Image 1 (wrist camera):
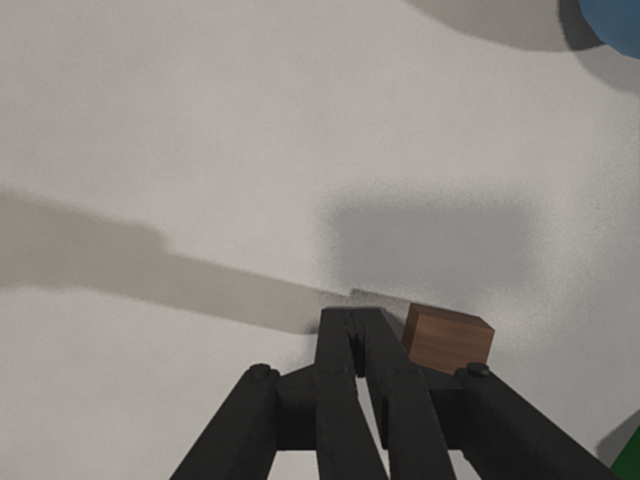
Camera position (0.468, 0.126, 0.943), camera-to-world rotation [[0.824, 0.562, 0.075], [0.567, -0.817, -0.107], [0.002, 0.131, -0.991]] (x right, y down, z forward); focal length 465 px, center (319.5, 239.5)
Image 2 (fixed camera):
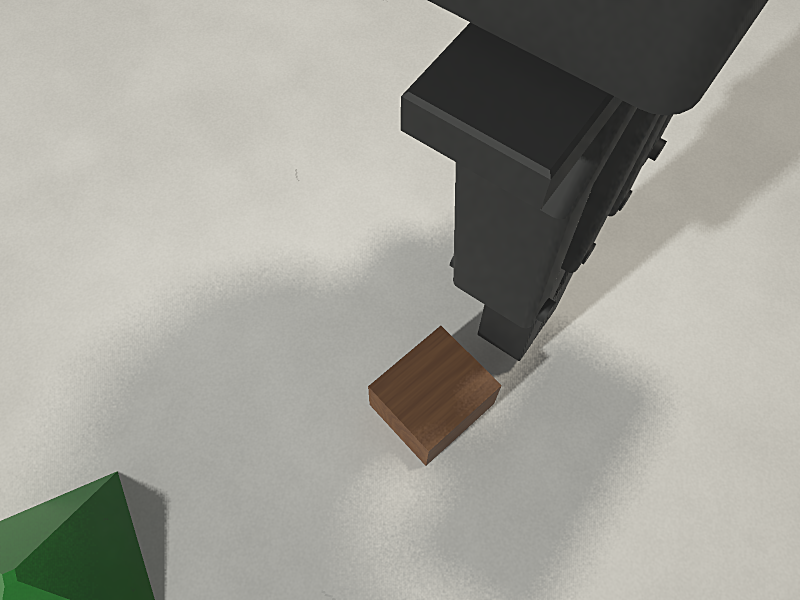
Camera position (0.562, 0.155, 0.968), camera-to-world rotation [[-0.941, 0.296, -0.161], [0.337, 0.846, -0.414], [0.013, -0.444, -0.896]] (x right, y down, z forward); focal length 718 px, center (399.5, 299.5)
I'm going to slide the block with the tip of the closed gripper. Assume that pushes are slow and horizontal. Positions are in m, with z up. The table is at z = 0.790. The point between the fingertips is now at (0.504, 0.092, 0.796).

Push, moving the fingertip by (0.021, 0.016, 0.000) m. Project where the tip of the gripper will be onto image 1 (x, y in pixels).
(433, 323)

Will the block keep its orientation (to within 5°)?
No

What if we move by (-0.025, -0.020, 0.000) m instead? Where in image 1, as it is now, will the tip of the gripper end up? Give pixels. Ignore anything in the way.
(253, 334)

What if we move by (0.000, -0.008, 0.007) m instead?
(336, 355)

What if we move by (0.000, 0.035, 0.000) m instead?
(414, 239)
